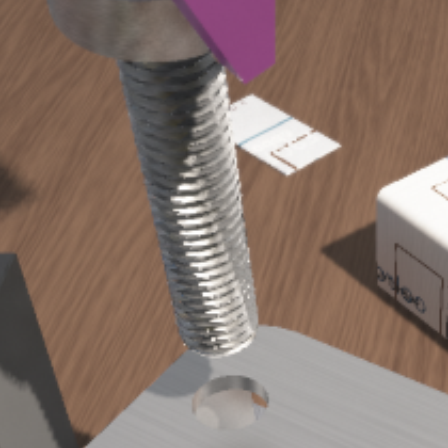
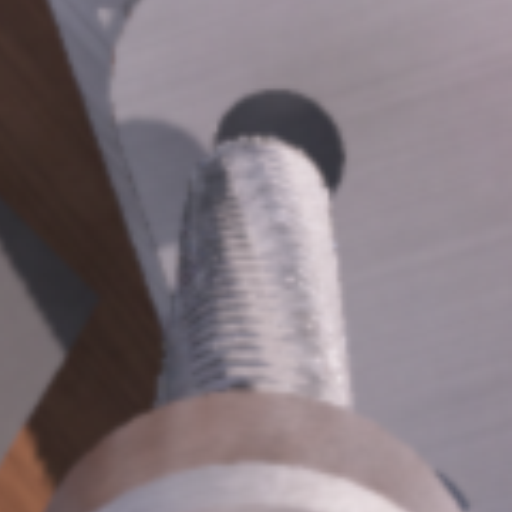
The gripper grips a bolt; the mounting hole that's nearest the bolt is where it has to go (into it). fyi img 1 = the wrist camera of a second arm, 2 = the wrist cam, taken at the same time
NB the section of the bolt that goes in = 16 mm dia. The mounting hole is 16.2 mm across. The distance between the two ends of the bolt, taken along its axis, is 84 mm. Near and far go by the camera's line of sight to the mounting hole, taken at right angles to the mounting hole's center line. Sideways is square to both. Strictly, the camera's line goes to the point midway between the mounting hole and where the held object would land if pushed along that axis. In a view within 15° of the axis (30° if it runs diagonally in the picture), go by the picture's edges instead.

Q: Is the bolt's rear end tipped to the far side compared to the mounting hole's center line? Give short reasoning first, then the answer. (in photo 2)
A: Leading end at (256, 205)
50 mm back along its center line: (254, 437)
If it were straight, that would be at (183, 387)
The difference has a component of 19.8 px to the far side
At about 12.42 px/mm, that's 19.8 / 12.42 = 1.6 mm
Its rear end leans asin(1.6 / 50) = 2° that way, so its leading end points to the near side
Answer: Yes
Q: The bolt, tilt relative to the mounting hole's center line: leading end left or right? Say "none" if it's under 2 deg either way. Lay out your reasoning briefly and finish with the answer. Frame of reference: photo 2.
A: Leading end at (256, 205)
50 mm back along its center line: (254, 437)
If it were straight, that would be at (183, 387)
The difference has a component of 85.0 px right
At about 12.87 px/mm, that's 85.0 / 12.87 = 6.6 mm
Its rear end leans asin(6.6 / 50) = 8° that way, so its leading end points left
Answer: Left
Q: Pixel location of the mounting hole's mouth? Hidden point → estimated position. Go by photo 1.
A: (230, 402)
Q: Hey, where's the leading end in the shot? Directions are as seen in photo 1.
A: (219, 328)
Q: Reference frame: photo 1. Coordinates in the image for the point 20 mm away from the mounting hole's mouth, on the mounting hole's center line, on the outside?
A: (219, 331)
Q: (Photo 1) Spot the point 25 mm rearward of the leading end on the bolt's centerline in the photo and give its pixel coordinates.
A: (202, 237)
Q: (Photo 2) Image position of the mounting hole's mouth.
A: (277, 156)
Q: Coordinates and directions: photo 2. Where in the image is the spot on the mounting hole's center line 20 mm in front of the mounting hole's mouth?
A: (258, 203)
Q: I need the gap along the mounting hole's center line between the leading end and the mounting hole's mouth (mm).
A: 20.9
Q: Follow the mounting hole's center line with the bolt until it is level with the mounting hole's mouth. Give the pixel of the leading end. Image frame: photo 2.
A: (277, 155)
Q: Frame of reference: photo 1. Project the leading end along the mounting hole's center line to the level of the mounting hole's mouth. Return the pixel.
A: (230, 401)
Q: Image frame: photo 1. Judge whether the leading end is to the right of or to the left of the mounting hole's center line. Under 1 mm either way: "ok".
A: ok
